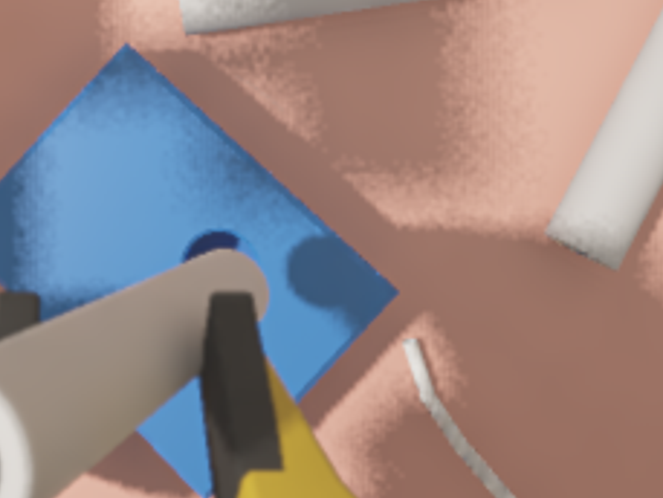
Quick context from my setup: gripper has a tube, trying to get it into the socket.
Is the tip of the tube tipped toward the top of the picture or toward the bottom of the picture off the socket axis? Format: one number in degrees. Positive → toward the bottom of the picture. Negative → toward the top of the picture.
0

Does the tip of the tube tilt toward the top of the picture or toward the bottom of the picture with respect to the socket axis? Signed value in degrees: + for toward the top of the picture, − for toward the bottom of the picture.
0

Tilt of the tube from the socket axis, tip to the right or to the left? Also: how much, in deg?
right, 13 deg

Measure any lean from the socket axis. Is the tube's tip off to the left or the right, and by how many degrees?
The right, 13°

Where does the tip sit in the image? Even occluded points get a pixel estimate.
(227, 291)

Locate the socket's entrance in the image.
(220, 269)

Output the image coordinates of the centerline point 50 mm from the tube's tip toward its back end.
(127, 353)

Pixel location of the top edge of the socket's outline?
(219, 231)

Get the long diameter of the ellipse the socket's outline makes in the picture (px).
77 px

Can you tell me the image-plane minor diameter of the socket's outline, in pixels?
72 px

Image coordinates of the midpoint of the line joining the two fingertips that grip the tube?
(122, 335)

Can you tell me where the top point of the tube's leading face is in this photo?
(226, 249)

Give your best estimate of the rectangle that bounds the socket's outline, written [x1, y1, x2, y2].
[183, 232, 257, 307]

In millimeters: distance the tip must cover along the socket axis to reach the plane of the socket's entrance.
Hard to tell from nearly end-on: probably 10 to 31 mm. A side view would settle it.

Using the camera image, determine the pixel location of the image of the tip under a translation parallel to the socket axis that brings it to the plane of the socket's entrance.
(230, 269)

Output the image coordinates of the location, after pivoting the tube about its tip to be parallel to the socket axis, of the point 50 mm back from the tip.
(221, 361)
